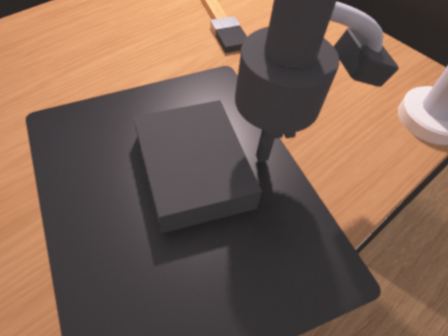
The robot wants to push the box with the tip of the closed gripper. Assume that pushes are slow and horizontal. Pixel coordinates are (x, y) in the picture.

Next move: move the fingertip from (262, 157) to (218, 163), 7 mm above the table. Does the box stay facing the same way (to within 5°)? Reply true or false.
true
